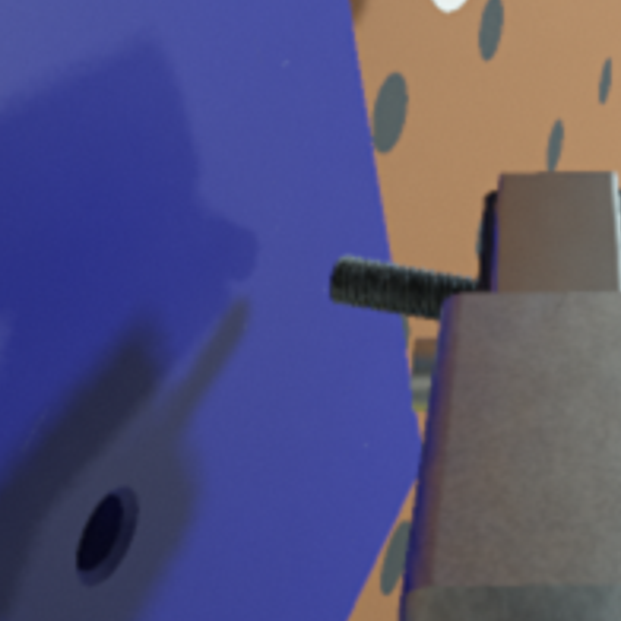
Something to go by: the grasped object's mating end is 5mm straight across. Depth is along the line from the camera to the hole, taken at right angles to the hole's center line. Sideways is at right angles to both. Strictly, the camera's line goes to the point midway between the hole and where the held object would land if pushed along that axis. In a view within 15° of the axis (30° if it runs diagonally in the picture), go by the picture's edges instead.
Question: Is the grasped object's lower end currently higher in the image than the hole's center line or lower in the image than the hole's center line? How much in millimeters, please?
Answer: higher, 26.4 mm

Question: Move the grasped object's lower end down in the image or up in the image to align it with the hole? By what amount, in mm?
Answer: down, 26.4 mm

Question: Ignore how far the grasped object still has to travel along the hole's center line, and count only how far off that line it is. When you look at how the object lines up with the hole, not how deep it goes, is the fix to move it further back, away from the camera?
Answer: No

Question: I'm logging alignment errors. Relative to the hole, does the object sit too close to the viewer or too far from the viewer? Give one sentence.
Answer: It sits too far from the viewer.

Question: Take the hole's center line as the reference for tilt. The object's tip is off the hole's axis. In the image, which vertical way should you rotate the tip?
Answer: Up

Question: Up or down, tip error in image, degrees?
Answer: Down 2°
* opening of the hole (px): (108, 535)
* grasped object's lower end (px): (339, 279)
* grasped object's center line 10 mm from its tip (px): (431, 295)
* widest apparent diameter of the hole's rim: 84 px
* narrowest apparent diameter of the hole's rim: 38 px
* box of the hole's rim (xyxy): [83, 496, 132, 575]
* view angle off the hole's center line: 60°
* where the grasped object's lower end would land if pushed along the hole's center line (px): (272, 264)
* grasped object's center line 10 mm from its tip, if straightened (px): (430, 299)
